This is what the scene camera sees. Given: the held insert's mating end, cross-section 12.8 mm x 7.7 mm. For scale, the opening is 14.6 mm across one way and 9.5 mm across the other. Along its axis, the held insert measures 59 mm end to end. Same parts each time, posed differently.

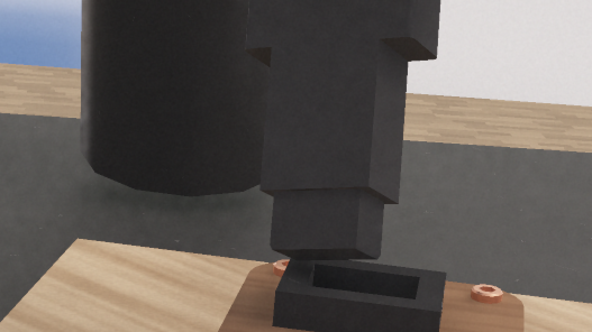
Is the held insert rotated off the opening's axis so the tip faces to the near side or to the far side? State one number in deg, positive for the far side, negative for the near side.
-29
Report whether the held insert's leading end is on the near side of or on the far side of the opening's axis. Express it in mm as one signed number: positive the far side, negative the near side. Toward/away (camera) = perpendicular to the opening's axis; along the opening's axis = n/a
0.2
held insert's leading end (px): (325, 254)
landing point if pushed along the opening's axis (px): (322, 276)
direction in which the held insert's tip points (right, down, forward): [-0.07, 0.99, -0.15]
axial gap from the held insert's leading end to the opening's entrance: 3.1 mm

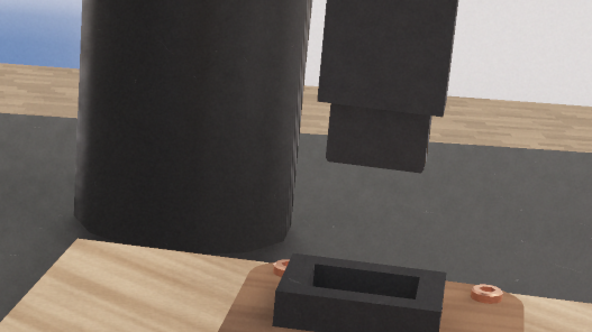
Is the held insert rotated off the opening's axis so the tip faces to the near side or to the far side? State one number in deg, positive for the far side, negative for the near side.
0
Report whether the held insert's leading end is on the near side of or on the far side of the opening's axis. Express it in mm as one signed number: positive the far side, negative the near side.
0.0
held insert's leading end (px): (376, 160)
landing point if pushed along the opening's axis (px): (364, 281)
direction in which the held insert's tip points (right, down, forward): [-0.11, 0.93, 0.34]
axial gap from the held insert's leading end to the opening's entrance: 16.9 mm

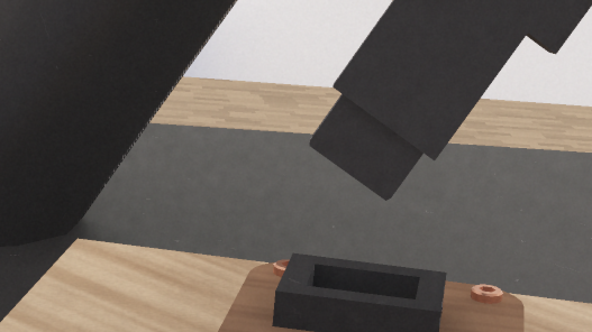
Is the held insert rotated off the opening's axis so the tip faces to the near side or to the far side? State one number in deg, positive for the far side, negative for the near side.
-9
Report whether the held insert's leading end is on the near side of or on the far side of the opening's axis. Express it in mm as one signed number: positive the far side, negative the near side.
0.0
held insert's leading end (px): (348, 170)
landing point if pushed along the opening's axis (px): (337, 278)
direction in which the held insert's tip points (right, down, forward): [-0.59, 0.80, 0.14]
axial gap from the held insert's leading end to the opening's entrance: 15.1 mm

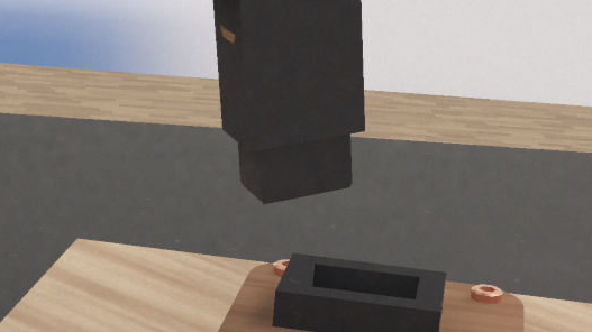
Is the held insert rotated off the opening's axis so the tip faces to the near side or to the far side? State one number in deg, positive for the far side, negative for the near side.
6
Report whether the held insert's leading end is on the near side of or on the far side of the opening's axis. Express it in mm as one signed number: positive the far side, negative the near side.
1.5
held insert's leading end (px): (296, 186)
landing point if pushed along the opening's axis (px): (289, 270)
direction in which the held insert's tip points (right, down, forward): [0.01, 0.89, 0.45]
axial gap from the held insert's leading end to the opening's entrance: 11.8 mm

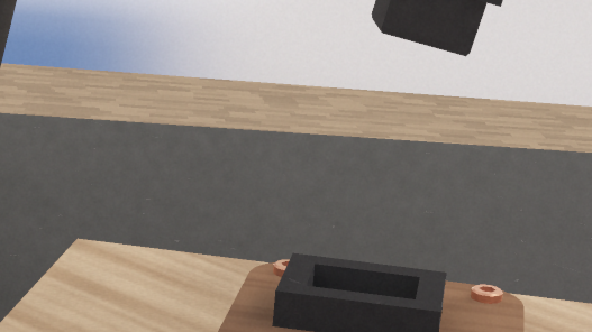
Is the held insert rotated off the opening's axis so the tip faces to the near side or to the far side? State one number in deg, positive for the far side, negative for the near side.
1
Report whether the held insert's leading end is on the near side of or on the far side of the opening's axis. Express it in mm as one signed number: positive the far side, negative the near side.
13.9
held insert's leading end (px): (418, 37)
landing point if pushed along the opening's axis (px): (394, 253)
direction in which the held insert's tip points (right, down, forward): [-0.31, 0.88, 0.35]
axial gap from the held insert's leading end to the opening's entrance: 31.2 mm

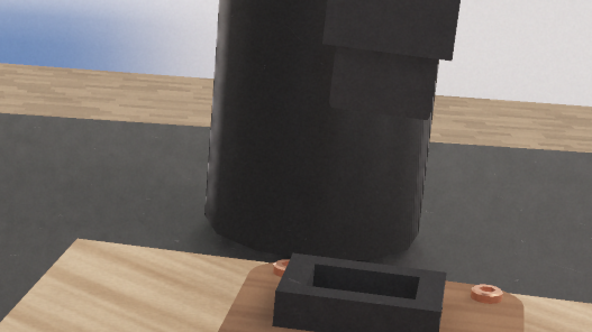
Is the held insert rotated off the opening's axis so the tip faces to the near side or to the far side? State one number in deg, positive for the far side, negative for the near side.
-2
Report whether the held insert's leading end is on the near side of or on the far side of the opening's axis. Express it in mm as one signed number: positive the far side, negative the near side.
-3.3
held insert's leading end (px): (379, 108)
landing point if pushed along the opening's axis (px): (360, 289)
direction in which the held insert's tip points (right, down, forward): [-0.13, 0.94, 0.31]
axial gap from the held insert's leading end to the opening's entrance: 24.6 mm

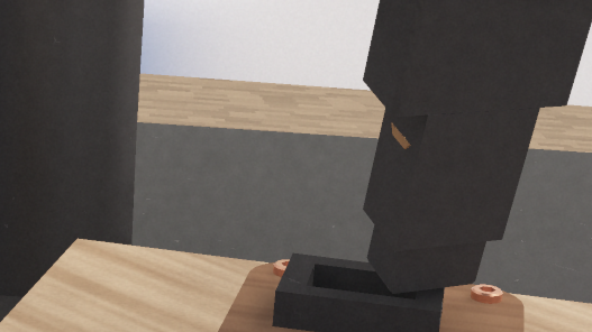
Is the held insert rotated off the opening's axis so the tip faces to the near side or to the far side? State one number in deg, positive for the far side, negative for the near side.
16
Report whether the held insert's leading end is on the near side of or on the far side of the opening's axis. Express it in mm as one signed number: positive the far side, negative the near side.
0.3
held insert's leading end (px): (420, 273)
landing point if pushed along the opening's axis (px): (418, 286)
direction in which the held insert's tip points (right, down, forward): [-0.20, 0.79, 0.58]
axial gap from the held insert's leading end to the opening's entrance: 2.0 mm
